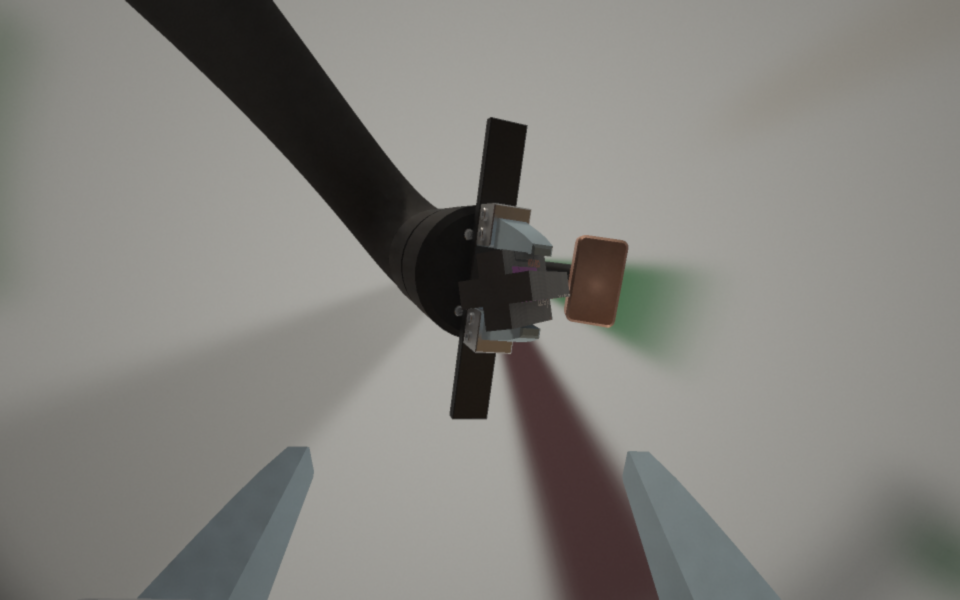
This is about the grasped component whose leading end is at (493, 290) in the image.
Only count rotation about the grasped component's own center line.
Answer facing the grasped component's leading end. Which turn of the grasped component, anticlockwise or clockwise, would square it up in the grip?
Clockwise

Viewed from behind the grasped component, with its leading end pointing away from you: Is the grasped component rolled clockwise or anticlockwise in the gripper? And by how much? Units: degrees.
Clockwise, 16.9 degrees

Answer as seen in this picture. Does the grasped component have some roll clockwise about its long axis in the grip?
No
